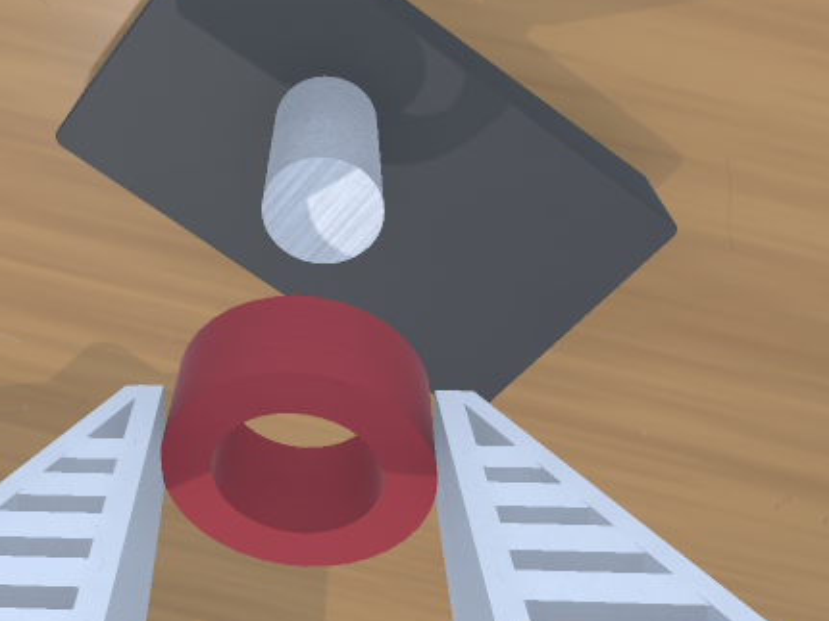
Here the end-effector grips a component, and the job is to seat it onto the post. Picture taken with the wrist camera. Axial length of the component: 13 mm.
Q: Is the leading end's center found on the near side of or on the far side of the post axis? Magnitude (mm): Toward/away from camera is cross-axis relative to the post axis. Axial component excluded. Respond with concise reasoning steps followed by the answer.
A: Leading end at (302, 392), post at (322, 211)
Gap along the axis ≈ 29.2 mm
Pushed straight on, it lands at (309, 268)
Its miss has a component of 57.6 px to the far side
Scale that way ≈ 5.27 px/mm
Offset = 57.6 / 5.27 = 10.9 mm
Answer: 10.9 mm to the far side

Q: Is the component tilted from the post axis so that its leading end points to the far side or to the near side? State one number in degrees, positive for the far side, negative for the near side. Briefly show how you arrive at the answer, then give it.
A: If it were straight, the component would be seen about 41° from end-on
It's seen about 46° from end-on
Its tail end leans 46 - 41 = 5° to the far side, so its leading end points to the near side
Answer: -5

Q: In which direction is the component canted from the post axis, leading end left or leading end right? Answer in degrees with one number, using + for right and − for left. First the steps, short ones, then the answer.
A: Leading end at (302, 392)
10 mm back along its center line: (297, 453)
If it were straight, that would be at (299, 448)
The difference has a component of 1.0 px left
At about 7.99 px/mm, that's 1.0 / 7.99 = 0.1 mm
Its tail end leans asin(0.1 / 10) = 1° that way, so its leading end points right
Answer: 1

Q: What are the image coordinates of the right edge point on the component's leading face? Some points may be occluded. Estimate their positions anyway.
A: (429, 403)

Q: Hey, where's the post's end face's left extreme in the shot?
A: (261, 207)
